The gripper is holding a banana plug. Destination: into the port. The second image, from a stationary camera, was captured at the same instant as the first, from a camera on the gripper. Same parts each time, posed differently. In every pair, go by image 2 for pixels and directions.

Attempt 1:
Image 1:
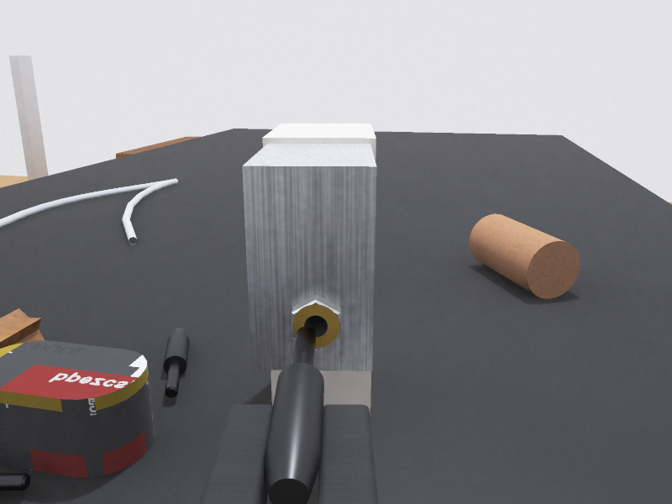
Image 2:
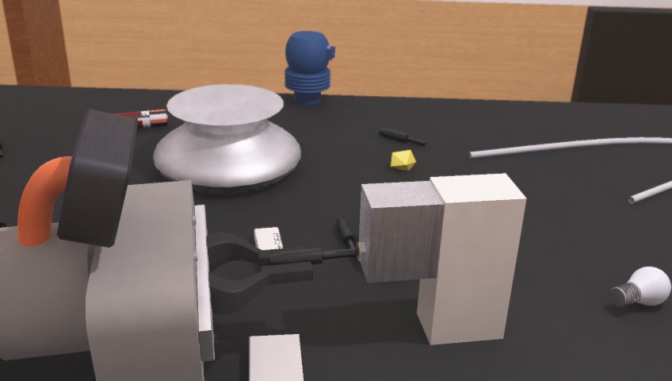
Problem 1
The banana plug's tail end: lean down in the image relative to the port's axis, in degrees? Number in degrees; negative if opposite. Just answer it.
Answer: 1.9
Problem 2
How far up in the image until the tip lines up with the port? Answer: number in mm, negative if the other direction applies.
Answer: 0
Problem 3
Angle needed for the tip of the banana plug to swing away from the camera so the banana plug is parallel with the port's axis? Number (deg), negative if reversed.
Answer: -0.5
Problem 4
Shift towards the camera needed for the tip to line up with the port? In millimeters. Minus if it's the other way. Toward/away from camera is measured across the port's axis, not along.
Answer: 2
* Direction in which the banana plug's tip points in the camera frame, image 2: [0.98, -0.08, 0.17]

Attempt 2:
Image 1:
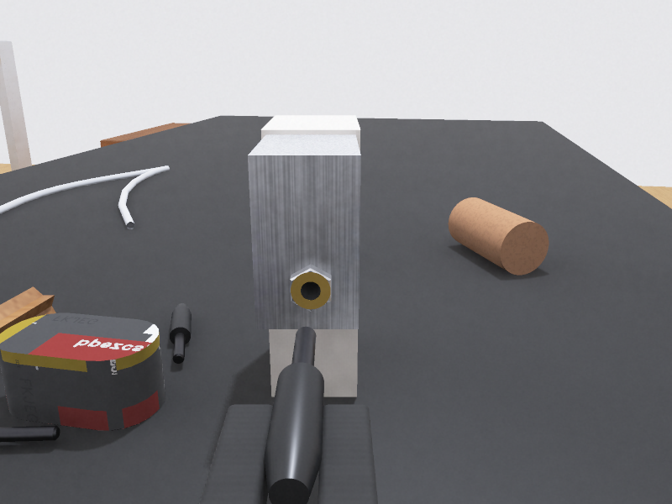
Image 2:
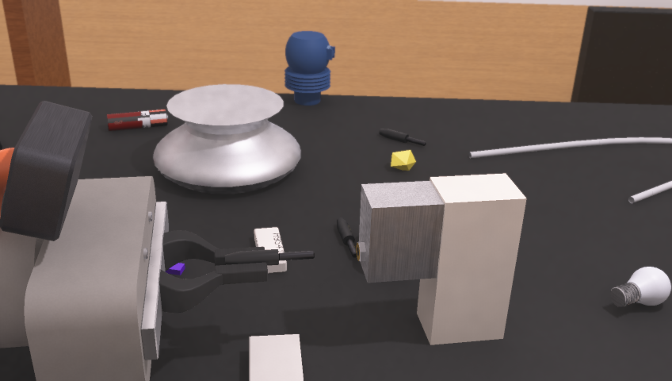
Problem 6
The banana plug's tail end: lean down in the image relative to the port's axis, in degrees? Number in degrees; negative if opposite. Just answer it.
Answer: 0.0
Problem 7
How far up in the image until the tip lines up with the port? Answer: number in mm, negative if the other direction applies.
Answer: 0
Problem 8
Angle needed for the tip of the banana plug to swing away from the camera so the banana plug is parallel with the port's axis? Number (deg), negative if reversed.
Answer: 0.0
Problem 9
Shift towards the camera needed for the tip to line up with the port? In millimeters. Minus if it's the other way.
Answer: 0
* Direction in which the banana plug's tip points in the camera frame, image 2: [0.99, -0.05, 0.16]

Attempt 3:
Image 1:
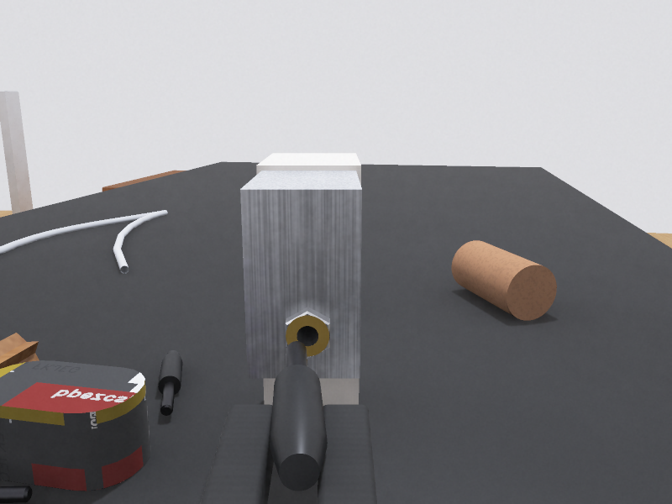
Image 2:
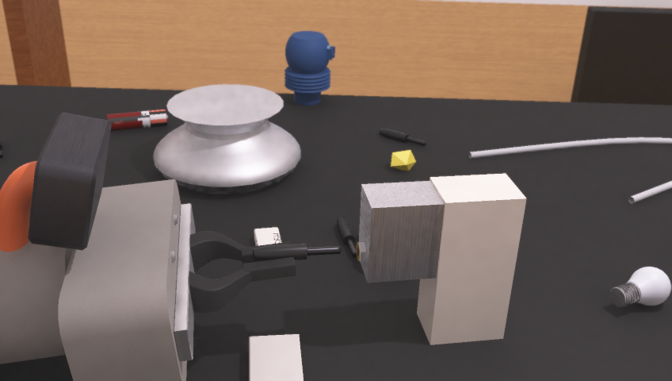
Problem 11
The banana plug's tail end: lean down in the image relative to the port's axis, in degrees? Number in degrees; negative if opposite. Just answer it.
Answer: -0.7
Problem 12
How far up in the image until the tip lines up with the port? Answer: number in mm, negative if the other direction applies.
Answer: -2
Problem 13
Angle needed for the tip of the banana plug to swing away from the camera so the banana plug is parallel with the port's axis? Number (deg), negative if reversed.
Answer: -5.5
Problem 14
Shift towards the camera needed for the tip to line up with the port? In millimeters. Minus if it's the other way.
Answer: 1
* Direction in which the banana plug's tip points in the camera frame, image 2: [0.97, -0.03, 0.25]

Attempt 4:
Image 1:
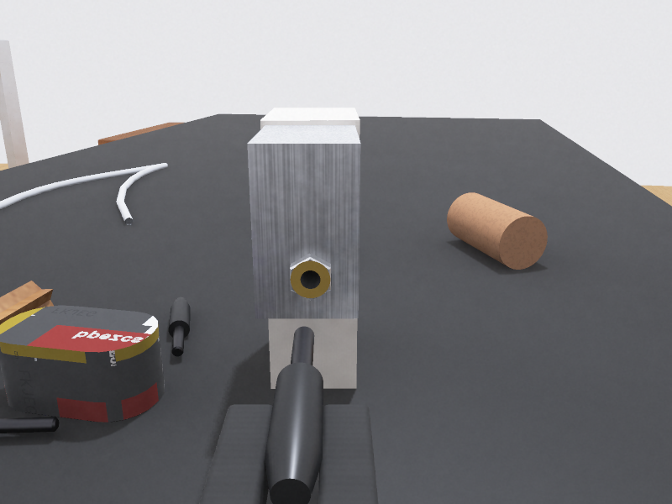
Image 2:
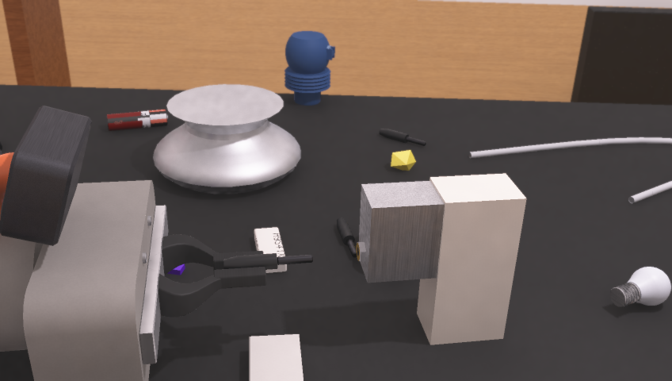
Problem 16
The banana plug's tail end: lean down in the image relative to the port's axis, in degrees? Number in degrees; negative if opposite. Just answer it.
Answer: 0.3
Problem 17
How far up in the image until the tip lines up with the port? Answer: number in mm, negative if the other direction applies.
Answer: 2
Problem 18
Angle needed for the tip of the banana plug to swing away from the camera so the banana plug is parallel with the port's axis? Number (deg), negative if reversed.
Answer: -0.3
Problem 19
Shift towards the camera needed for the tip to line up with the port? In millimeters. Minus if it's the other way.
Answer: 2
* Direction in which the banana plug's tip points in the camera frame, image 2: [0.99, -0.06, 0.16]

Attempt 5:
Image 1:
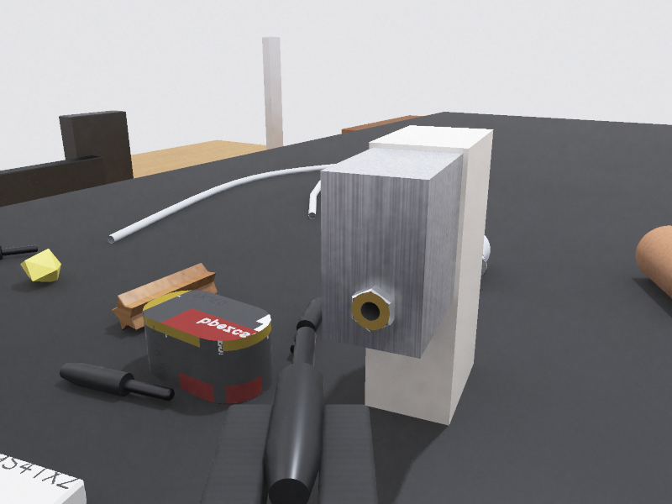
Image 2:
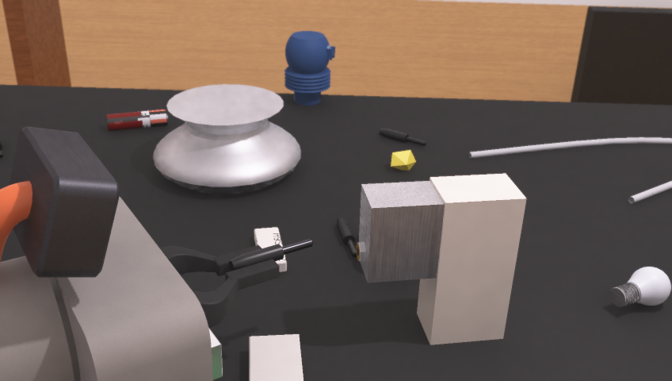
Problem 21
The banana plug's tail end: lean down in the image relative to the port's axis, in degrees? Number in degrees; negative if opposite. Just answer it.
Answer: 11.6
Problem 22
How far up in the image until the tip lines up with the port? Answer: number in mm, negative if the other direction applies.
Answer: -6
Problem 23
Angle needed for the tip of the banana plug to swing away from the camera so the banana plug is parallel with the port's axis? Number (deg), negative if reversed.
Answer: -20.2
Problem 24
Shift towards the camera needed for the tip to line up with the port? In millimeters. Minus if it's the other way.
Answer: 2
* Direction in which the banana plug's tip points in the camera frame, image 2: [0.84, -0.22, 0.49]
